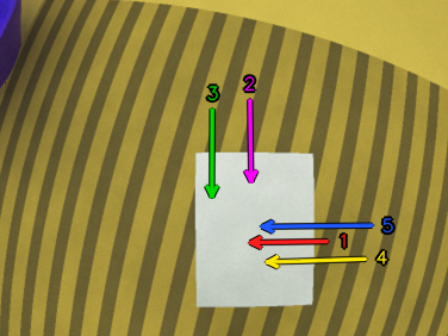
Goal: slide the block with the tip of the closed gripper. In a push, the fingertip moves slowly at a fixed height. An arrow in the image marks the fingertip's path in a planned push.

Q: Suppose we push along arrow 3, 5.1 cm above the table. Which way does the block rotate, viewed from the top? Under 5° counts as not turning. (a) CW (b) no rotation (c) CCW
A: c
